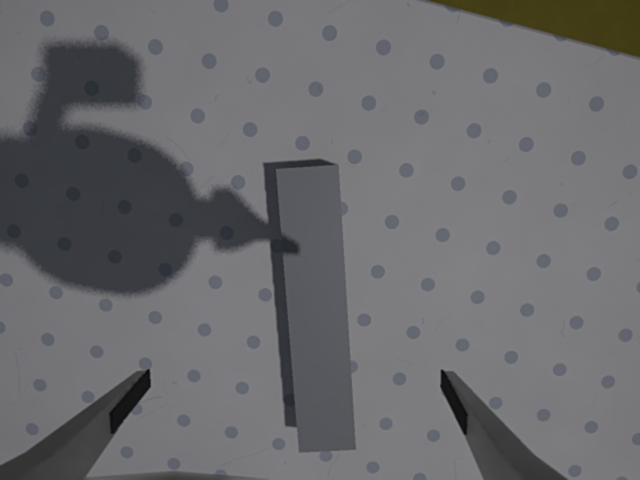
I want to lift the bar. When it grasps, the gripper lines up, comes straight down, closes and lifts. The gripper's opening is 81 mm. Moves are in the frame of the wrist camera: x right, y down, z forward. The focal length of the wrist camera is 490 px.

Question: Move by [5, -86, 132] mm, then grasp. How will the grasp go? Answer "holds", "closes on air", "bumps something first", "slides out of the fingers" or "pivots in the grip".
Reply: closes on air

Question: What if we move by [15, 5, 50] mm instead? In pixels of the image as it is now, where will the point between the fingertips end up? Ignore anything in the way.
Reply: [341, 355]

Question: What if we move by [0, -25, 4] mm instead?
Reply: [295, 288]

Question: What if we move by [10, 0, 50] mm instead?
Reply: [327, 341]

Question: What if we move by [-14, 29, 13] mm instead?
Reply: [249, 459]

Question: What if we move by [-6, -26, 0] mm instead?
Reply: [271, 286]

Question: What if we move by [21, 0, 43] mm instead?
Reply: [357, 344]
